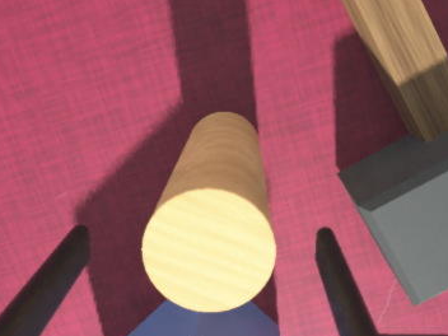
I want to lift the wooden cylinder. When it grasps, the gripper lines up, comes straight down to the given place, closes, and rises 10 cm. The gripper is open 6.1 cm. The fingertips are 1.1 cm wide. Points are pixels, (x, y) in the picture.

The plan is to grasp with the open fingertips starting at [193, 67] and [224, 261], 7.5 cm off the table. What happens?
It's held firmly, and lifts cleanly.
